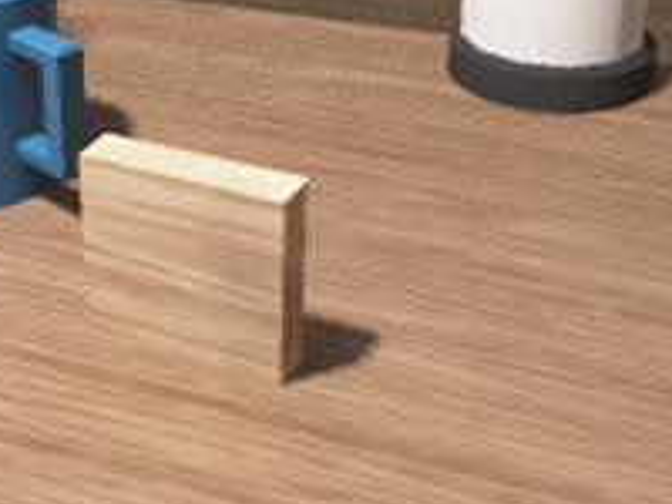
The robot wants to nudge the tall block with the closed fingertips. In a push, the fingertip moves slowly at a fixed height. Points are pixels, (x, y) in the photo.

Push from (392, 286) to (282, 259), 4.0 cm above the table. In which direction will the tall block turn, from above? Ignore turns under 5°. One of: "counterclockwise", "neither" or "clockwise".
neither
